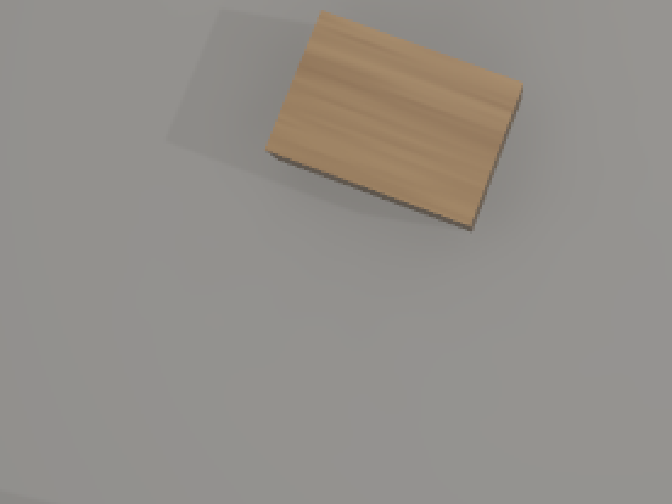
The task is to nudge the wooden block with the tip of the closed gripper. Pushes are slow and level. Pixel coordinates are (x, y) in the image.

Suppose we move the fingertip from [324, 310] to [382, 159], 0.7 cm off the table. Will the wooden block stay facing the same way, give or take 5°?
Yes.

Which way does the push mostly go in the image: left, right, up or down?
up
